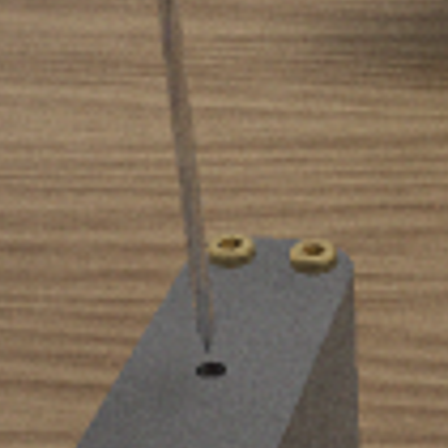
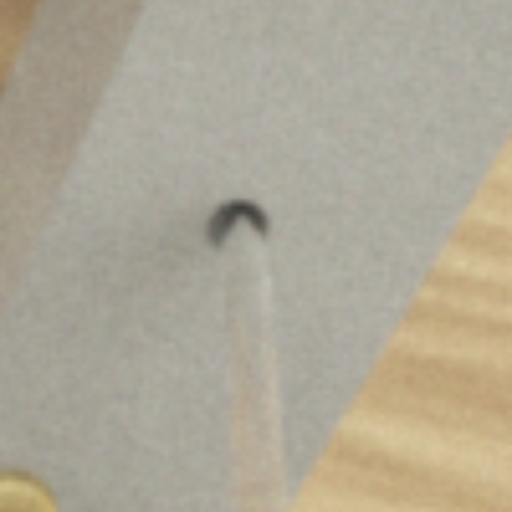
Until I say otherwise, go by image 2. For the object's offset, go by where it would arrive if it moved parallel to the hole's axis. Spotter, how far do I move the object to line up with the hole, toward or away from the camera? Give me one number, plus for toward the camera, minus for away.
-1 mm

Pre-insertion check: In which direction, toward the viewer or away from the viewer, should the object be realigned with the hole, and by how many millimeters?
Away from the viewer, 1 mm

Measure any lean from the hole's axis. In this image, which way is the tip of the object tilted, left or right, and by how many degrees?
Right, 2 degrees
